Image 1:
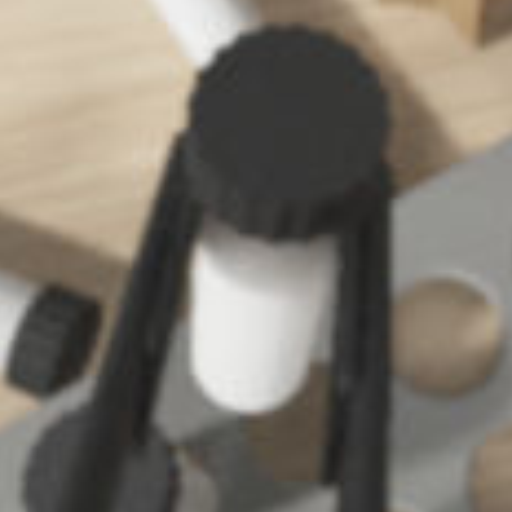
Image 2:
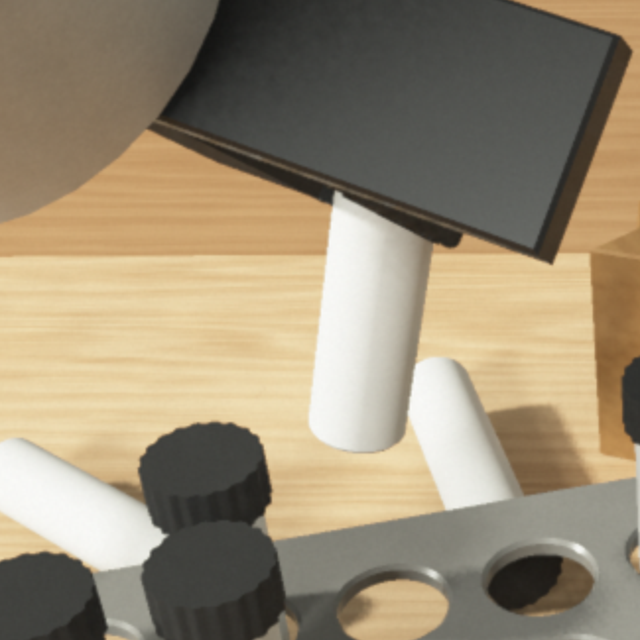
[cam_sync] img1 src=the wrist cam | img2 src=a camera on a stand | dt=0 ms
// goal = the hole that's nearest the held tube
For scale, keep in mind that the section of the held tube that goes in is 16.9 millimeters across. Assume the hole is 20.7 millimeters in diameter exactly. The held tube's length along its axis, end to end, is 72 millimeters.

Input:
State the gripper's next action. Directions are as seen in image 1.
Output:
Swing the held tube's top 11° left and 8° down in the image, pivoting on its tip. Shift the held tube 3.6 mm right and 3.5 mm down in the image. Then push it straight in.
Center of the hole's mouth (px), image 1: (302, 417)
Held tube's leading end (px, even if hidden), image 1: (251, 353)
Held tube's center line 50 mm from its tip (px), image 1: (274, 205)
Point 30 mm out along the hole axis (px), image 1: (281, 386)
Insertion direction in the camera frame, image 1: [0.08, 0.47, 0.88]
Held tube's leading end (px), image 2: (357, 429)
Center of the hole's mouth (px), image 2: (392, 603)
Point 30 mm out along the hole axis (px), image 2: (373, 477)
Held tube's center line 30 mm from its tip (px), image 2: (376, 279)
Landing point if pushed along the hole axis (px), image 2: (382, 587)
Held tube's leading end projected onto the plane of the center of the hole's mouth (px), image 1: (282, 396)

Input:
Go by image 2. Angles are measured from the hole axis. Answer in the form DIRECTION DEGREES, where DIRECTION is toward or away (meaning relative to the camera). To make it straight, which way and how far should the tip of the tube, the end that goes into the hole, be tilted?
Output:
away 2
